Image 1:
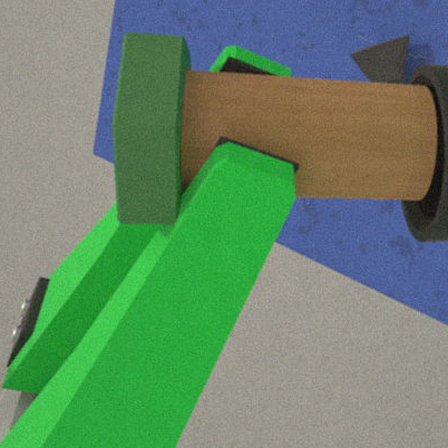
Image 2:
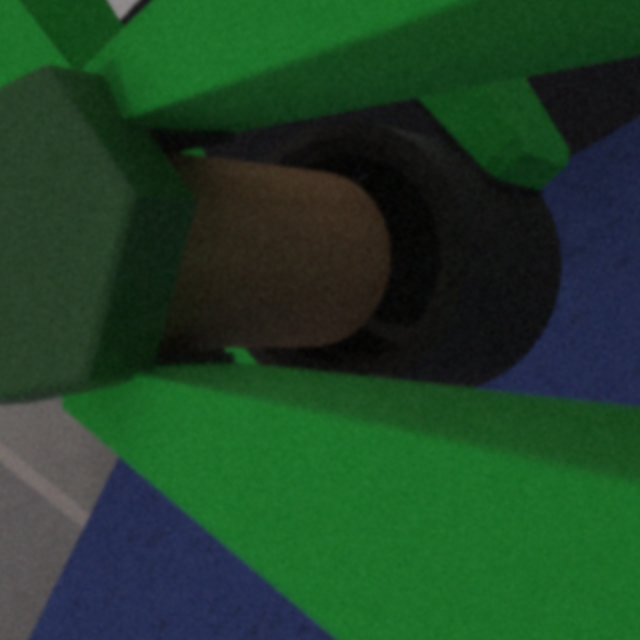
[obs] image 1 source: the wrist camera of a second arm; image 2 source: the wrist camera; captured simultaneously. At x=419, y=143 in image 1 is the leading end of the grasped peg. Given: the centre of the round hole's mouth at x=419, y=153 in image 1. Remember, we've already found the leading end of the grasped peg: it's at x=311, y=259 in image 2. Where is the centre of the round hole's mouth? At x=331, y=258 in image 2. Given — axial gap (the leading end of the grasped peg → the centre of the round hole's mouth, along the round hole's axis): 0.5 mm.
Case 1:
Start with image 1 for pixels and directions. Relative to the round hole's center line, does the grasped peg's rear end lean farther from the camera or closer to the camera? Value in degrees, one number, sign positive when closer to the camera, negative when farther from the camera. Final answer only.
0
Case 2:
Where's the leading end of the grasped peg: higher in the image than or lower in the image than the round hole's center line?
higher
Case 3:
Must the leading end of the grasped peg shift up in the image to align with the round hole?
no
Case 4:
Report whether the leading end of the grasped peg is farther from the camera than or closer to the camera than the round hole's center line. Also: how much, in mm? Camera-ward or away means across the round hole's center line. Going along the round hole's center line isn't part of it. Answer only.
closer, 1 mm
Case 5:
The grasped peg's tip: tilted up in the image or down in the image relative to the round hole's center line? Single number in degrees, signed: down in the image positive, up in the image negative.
2
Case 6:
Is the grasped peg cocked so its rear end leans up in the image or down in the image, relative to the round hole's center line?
up
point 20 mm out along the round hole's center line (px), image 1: x=306, y=152
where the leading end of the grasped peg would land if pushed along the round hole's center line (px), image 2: x=313, y=259
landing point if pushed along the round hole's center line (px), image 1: x=421, y=143
